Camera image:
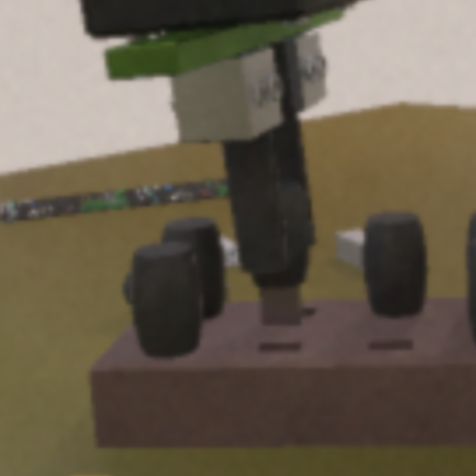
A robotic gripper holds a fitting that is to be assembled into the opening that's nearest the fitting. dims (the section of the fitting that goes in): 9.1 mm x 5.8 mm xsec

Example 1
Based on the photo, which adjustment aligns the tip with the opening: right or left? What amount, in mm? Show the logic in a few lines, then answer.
Tip at (282, 321), opening at (296, 312)
Gap along the axis ≈ 0.2 mm
Pushed straight in, it lands at (282, 322)
Its miss has a component of 14.5 px left
Scale that way ≈ 4.22 px/mm
Offset = 14.5 / 4.22 = 3.4 mm
Answer: right, 3.4 mm
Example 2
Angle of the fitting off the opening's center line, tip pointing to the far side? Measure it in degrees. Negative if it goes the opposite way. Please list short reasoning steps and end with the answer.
If it were straight, the fitting would be seen about 71° from end-on
It's seen about 71° from end-on
Its upper end leans 71 - 71 = 0°
Answer: 0
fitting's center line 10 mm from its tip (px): (279, 280)
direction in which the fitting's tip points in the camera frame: [0.05, 0.98, 0.18]
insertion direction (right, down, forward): [0.05, 0.98, 0.18]
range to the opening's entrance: 25.7 cm
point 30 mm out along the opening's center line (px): (288, 190)
